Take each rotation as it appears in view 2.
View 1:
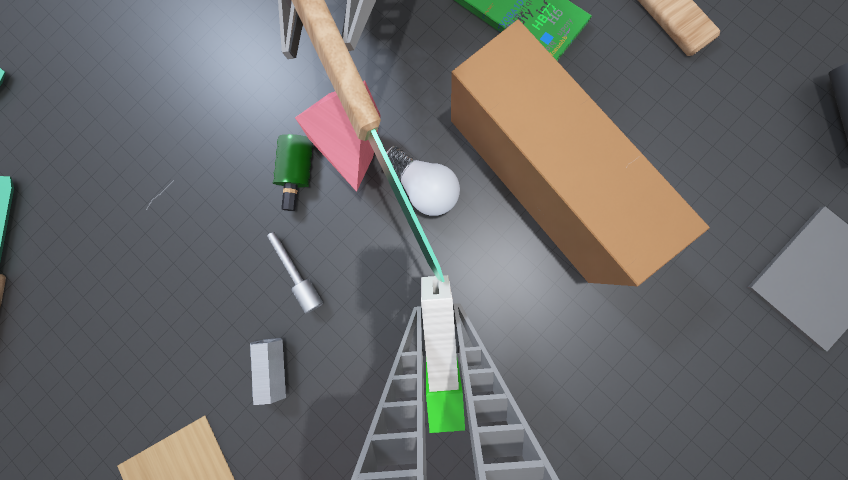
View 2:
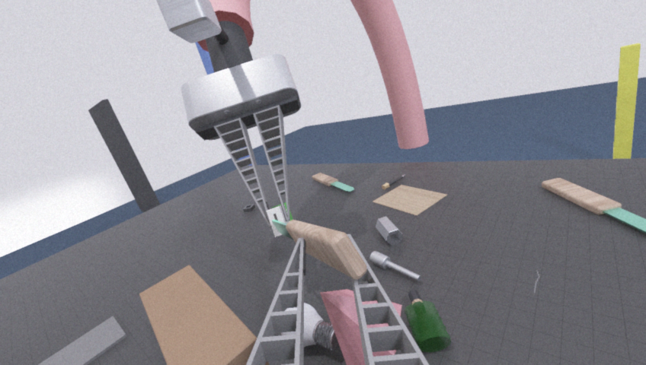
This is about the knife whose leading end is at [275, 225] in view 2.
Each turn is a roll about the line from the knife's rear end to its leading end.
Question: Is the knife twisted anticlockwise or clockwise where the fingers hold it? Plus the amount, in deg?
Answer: Anticlockwise, 30 degrees
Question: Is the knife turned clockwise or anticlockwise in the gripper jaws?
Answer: Anticlockwise
